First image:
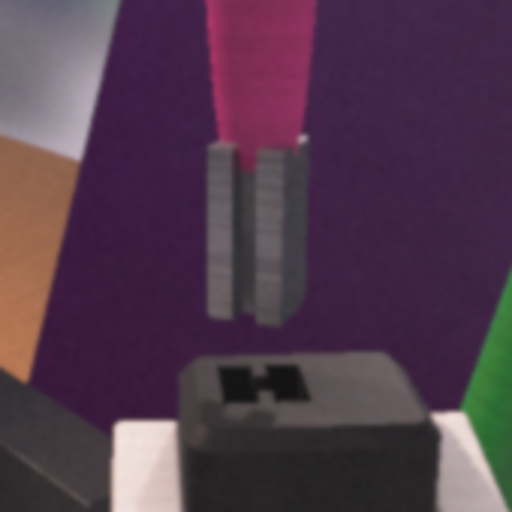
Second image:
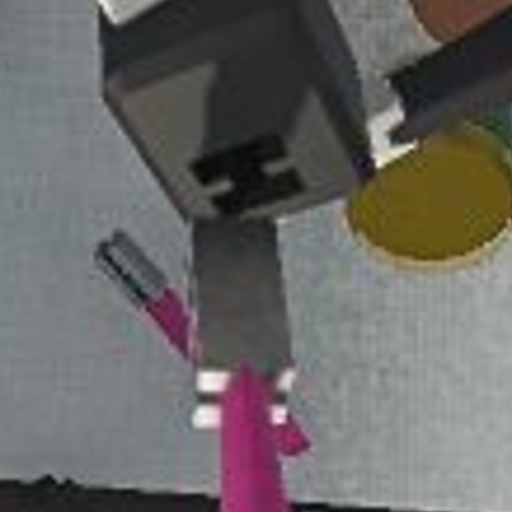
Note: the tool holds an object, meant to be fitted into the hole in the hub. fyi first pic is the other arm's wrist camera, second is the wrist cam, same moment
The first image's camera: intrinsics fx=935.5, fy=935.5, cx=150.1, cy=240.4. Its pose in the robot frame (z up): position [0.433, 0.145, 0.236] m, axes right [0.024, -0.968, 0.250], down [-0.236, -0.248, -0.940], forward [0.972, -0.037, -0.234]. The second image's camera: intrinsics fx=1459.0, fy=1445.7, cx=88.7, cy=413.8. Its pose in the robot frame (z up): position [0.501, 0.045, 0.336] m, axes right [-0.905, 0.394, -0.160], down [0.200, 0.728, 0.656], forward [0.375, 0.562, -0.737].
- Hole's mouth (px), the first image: [262, 383]
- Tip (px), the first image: [257, 309]
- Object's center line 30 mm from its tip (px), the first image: [259, 61]
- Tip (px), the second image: [228, 244]
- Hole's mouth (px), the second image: [248, 177]
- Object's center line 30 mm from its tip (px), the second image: [250, 474]
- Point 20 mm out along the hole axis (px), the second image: [263, 316]
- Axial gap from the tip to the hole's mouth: 8 mm
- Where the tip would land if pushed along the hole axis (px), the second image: [222, 188]
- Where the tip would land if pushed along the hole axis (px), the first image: [256, 371]

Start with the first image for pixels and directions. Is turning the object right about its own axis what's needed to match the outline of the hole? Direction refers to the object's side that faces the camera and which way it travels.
Yes

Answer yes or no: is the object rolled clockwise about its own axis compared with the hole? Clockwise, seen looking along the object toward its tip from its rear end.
Yes

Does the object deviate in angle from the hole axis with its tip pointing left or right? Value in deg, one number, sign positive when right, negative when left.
0

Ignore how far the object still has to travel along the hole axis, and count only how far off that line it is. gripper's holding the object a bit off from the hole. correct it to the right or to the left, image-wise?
to the right

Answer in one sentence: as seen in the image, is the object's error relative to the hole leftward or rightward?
Its error is leftward.

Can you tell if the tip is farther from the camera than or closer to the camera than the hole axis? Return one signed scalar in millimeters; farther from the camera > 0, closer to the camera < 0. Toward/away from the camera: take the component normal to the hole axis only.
3

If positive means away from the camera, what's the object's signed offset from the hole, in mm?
+3 mm
